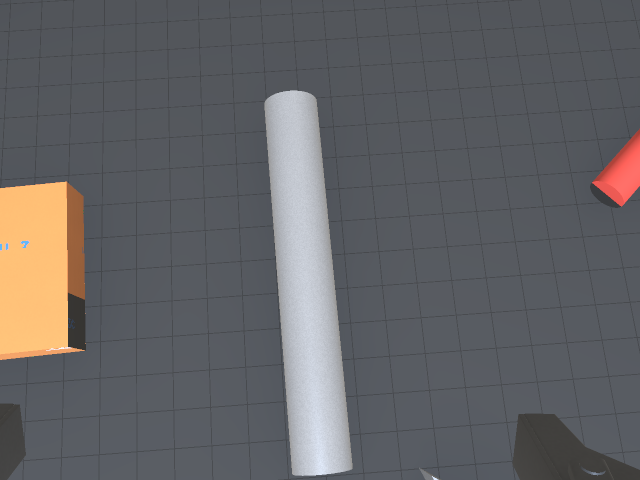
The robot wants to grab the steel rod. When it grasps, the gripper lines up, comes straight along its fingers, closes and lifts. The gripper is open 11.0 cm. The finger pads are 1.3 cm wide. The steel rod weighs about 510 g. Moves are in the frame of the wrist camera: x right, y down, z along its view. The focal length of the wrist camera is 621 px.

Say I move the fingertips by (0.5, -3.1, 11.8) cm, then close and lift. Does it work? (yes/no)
yes

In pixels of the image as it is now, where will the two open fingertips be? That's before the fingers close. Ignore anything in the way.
(171, 268) and (436, 273)

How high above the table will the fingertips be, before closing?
1.2 cm

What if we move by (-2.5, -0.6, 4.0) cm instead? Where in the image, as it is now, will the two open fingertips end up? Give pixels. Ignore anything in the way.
(3, 367) and (386, 374)

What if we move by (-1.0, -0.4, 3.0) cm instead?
(37, 382) and (442, 390)

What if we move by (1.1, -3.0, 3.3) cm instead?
(121, 285) and (519, 293)

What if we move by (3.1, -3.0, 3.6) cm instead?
(193, 285) and (583, 292)
